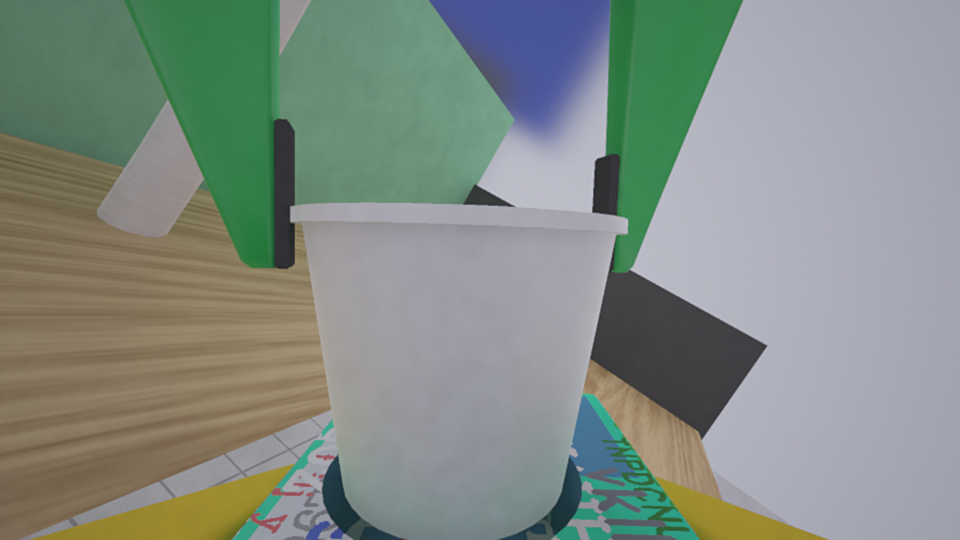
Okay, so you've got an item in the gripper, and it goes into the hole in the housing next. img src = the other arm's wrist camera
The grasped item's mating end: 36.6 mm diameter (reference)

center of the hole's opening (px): (454, 467)
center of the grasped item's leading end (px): (454, 466)
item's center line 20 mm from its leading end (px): (458, 352)
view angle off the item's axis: 60 degrees
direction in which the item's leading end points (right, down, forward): [-0.03, 1.00, 0.08]
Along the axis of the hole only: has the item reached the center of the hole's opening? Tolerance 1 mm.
yes
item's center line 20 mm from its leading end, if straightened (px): (458, 352)
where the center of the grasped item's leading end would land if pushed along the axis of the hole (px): (454, 467)
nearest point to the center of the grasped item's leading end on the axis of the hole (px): (454, 466)
